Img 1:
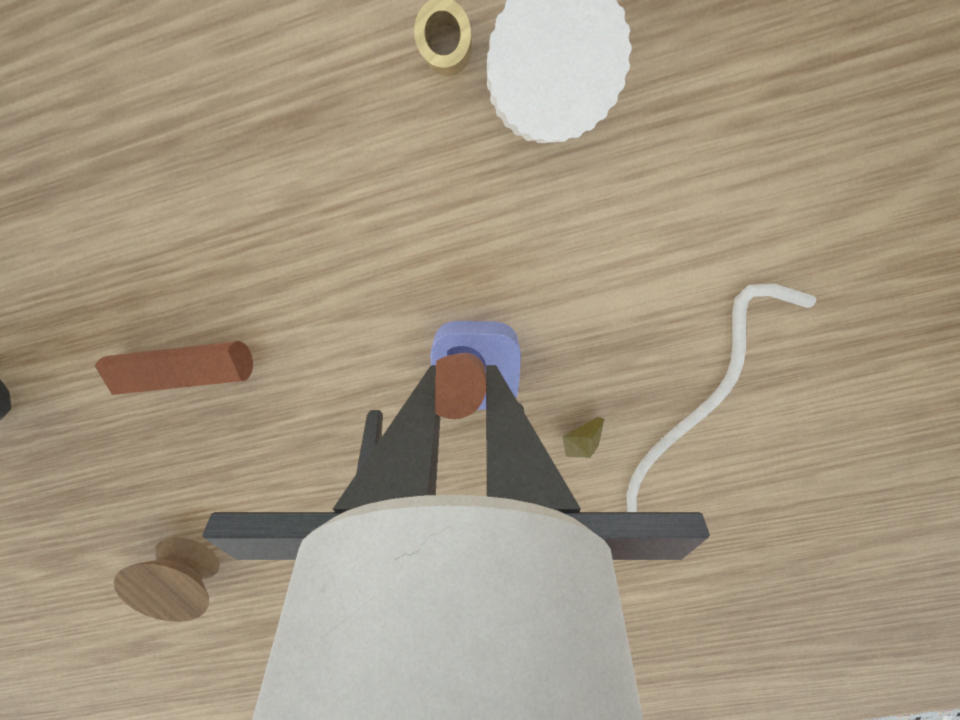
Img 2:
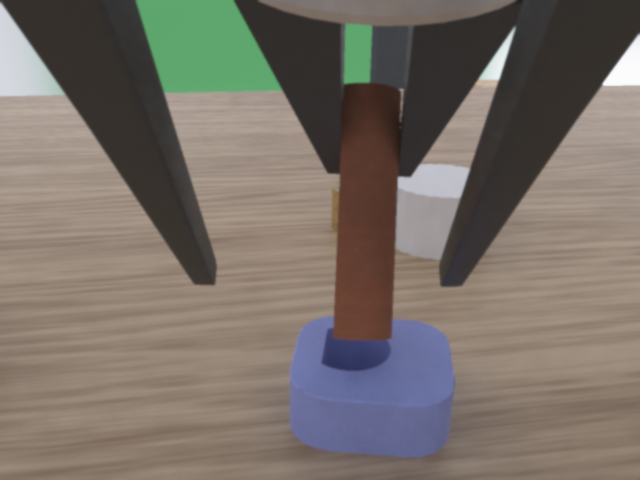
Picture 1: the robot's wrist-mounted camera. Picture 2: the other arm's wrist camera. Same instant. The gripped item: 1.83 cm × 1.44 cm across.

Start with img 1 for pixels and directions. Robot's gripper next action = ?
Tilt the gripped item's rear end 3° to the right and 25° away from the viewer, pivoting on its leading end. Move the gripped item 1 mm to the left. Then push it straight in.
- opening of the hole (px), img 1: [462, 367]
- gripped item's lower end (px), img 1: [464, 373]
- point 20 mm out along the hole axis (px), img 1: [459, 391]
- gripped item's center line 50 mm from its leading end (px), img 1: [456, 383]
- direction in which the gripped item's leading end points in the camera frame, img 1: [0.01, -0.03, 1.00]
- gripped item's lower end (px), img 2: [355, 336]
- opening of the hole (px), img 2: [349, 347]
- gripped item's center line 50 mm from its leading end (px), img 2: [363, 137]
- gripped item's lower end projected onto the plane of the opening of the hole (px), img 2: [354, 349]
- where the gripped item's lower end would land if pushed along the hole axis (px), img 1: [465, 369]
